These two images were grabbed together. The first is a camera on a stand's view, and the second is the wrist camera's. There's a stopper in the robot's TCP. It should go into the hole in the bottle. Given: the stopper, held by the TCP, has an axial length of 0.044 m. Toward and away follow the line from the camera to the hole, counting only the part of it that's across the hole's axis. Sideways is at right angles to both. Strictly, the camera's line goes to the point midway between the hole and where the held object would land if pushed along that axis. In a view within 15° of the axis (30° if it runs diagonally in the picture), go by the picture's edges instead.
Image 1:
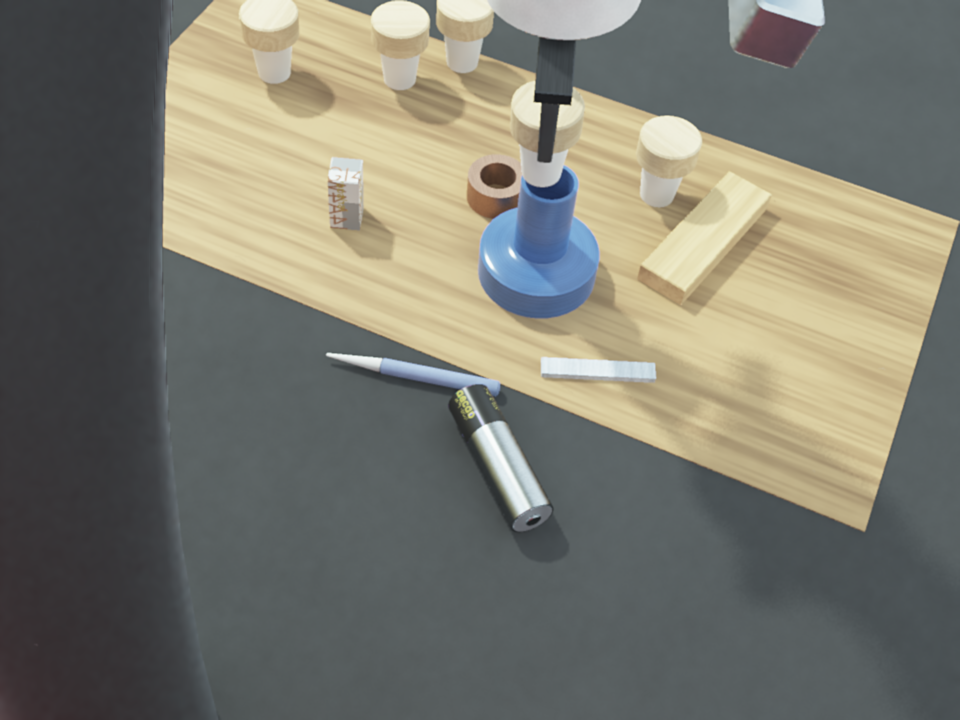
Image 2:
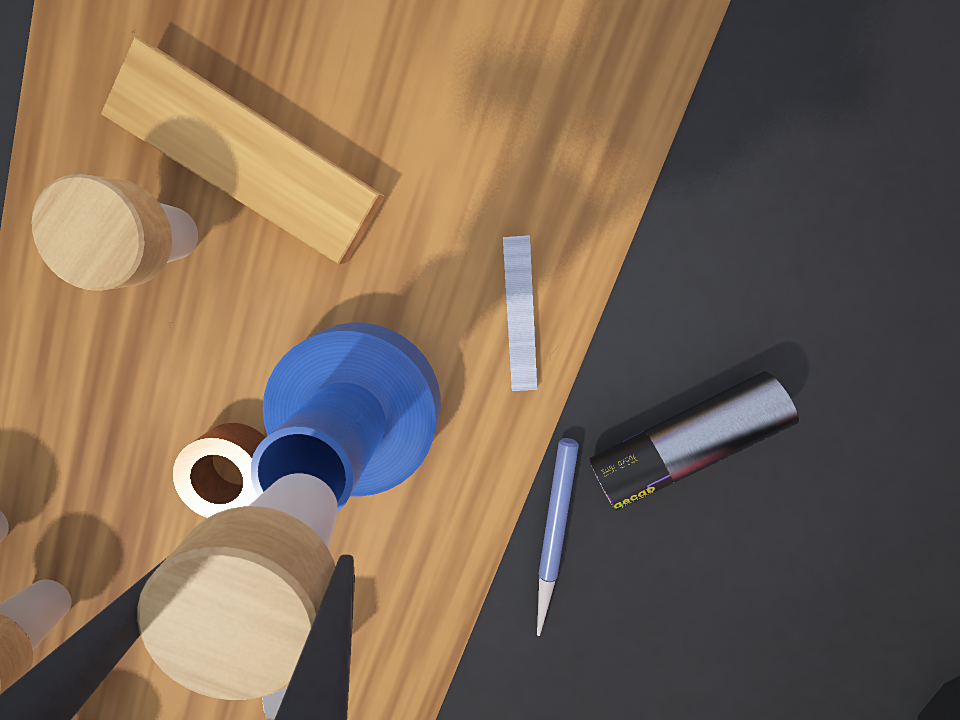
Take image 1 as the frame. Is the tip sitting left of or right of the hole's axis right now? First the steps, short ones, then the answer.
Tip at [541, 172], hole at [549, 181]
Gap along the axis ≈ 7.8 mm
Pushed straight in, it lands at [539, 184]
Its miss has a component of 9.9 px left
Scale that way ≈ 2.1 px/mm
Offset = 9.9 / 2.1 = 4.7 mm
=> left
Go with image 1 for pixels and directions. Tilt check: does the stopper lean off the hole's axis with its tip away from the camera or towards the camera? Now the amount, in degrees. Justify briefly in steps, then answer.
If it were straight, the stopper would be seen about 46° from end-on
It's seen about 44° from end-on
Its back end leans 46 - 44 = 2° towards the camera, so its tip points away from the camera
=> 2° away
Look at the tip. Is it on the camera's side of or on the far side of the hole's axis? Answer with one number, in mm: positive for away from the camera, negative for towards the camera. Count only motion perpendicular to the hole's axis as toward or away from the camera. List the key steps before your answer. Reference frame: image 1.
Image 1: tip at [541, 172], hole at [549, 181]
Image 2: tip at [301, 506], hole at [301, 475]
Let g be the gap along the axis, d the offset away from image 1's camera, and s the offset to the right in image 1
s ≈ -4.7 mm
In image 1 it looks 3.7 mm out along the axis: 0.71 g + 0.7 d = 3.7
In image 2 it looks 4.8 mm across the axis (right is positive): -0.8 d - 0.59 s = 4.8
Solving: g = 7.7 mm, d = -2.5 mm
=> -2.5
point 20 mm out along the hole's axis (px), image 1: [554, 151]
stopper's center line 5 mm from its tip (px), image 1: [542, 164]
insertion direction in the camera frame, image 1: [-0.06, 0.59, 0.80]
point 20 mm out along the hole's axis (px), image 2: [272, 512]
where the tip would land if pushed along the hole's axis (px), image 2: [311, 492]
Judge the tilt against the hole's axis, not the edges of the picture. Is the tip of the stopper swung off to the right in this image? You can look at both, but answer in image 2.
No.
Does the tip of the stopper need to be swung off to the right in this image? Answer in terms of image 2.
Yes.
